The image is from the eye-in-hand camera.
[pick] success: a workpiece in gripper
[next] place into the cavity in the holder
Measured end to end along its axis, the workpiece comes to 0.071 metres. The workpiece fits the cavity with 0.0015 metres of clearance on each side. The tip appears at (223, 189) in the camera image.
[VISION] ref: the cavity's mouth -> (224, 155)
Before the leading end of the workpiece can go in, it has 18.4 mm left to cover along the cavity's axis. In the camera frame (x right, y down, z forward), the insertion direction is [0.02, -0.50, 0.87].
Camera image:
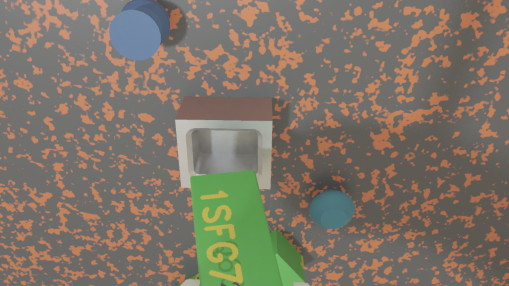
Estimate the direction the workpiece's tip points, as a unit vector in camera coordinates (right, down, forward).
[-0.17, -0.66, 0.73]
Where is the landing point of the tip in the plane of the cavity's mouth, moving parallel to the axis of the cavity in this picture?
(226, 163)
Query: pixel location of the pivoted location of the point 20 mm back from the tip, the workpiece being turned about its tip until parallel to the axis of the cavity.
(218, 223)
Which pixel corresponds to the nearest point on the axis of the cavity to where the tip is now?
(221, 181)
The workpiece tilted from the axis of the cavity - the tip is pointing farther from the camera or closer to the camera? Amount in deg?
11° closer
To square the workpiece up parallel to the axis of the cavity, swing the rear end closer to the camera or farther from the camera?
Closer
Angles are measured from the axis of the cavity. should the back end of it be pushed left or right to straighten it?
left
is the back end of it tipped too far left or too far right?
right
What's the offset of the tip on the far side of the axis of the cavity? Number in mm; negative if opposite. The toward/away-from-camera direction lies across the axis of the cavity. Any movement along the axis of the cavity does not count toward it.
4
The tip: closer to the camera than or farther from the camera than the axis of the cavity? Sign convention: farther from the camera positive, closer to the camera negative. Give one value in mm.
4
